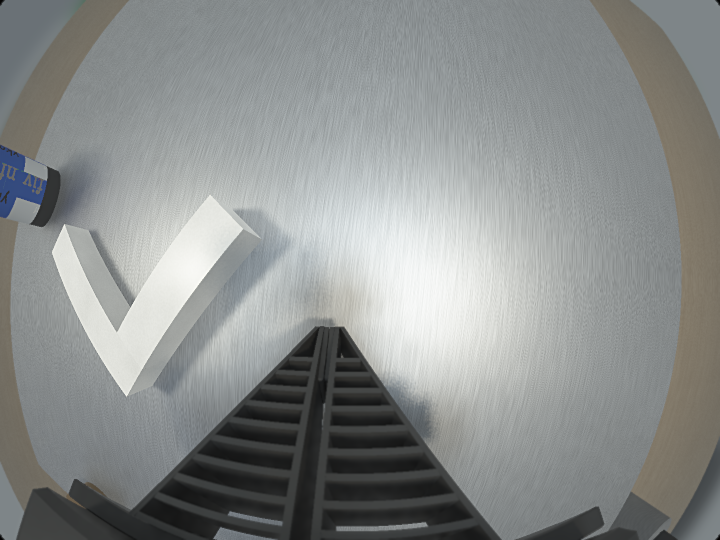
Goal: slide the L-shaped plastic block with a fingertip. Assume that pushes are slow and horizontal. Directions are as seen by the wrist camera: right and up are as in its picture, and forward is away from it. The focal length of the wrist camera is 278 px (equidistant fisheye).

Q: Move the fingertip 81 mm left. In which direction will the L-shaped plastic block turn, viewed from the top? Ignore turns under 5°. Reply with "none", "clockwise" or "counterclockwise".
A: none

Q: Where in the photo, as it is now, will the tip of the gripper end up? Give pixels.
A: (150, 327)

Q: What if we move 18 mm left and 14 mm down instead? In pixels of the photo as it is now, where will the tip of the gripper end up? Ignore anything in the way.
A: (284, 373)

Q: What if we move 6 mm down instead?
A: (331, 355)
